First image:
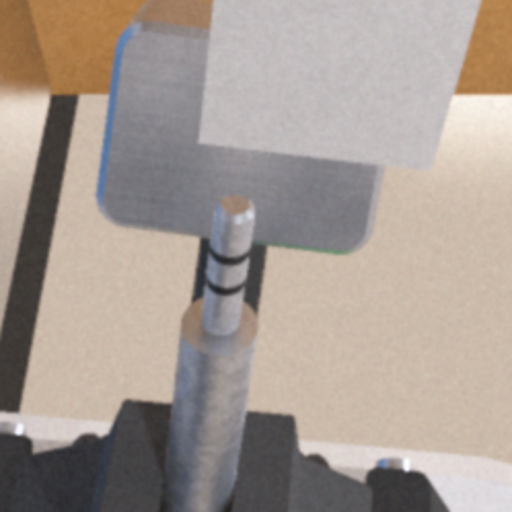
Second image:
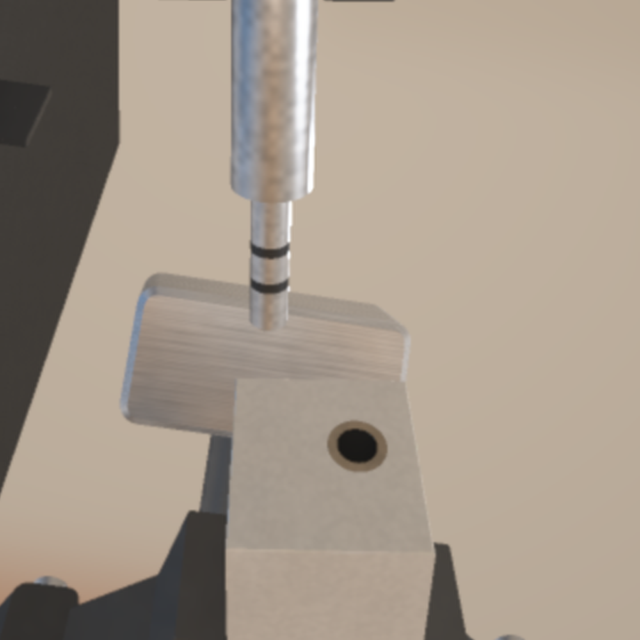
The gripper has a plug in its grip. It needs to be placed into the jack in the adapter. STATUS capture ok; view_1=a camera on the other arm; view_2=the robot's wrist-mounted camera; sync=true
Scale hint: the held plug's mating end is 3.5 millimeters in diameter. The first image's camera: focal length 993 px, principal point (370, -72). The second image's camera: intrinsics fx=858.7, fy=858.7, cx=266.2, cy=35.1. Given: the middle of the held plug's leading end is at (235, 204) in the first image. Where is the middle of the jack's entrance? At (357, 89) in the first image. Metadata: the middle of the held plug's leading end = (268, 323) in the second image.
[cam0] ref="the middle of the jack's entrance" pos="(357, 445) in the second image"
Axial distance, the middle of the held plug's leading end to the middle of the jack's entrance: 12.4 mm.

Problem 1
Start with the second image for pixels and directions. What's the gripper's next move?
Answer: Swing the plug's tail end 9° toward the camera, pivoting on its tip. Move the plug 9 mm right and 2 mm toward the camera. Then push it straight in.
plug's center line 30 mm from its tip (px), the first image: (204, 443)
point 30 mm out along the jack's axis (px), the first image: (308, 313)
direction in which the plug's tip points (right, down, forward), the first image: [0.16, -0.90, -0.41]
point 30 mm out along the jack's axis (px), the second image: (376, 181)
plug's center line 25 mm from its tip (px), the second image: (273, 64)
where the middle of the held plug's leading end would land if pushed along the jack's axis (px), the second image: (267, 420)
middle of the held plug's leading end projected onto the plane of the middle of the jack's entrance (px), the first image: (250, 99)

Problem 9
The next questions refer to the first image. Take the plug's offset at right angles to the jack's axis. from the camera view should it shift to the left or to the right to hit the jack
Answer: to the right

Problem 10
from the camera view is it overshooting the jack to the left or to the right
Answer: to the left

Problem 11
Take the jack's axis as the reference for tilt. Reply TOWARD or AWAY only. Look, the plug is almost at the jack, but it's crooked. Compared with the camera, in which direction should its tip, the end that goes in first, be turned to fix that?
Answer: TOWARD

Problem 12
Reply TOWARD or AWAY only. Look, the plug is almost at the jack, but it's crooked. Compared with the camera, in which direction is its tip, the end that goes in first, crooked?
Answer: AWAY
